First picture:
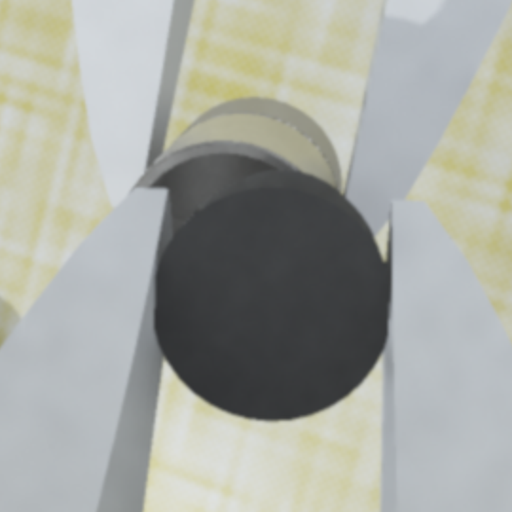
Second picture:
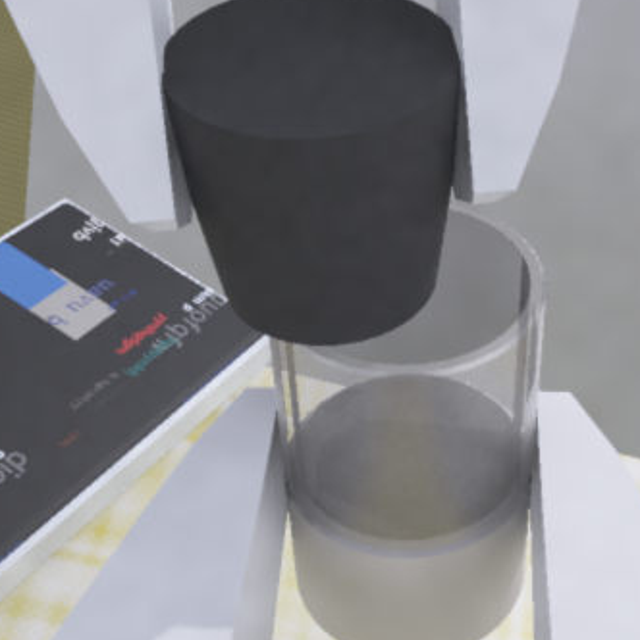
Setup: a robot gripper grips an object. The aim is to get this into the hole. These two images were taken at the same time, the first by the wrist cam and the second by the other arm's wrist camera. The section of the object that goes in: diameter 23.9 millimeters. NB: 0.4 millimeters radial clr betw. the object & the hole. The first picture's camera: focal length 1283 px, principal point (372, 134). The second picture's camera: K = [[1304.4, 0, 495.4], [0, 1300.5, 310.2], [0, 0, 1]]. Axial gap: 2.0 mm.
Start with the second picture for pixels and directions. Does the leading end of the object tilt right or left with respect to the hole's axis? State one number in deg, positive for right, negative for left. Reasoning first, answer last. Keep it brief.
Leading end at (331, 274)
20 mm back along its center line: (315, 96)
If it were straight, that would be at (319, 95)
The difference has a component of 4.0 px left
At about 11.69 px/mm, that's 4.0 / 11.69 = 0.3 mm
Its rear end leans asin(0.3 / 20) = 1° that way, so its leading end points right
=> +1
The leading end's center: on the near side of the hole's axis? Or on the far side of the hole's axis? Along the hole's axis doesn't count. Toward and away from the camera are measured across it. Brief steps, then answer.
The second picture: leading end at (331, 274), hole at (405, 278)
The first picture: leading end at (282, 251), hole at (225, 250)
Let g be the gap along the axis, d the offset away from the second picture's camera, and s the offset to the right in the second picture
s ≈ -7.2 mm
In the second picture it looks 0.6 mm out along the axis: 0.77 g + 0.64 d + 0.02 s = 0.6
In the first picture it looks -2.7 mm out along the axis: 0.26 g + 0.92 d + 0.3 s = -2.7
Solving: g = 1.9 mm, d = -1.1 mm
=> near side
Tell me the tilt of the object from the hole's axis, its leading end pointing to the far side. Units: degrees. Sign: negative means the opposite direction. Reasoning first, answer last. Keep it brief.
If it were straight, the object would be seen about 51° from end-on
It's seen about 51° from end-on
Its rear end leans 51 - 51 = 0°
=> 0
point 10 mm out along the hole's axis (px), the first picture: (215, 270)
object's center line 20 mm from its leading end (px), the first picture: (274, 295)
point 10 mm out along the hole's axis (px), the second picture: (404, 196)
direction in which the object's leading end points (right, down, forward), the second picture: [-0.01, 0.75, 0.66]
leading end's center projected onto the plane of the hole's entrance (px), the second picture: (332, 289)
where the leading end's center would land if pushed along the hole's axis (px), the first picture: (283, 247)
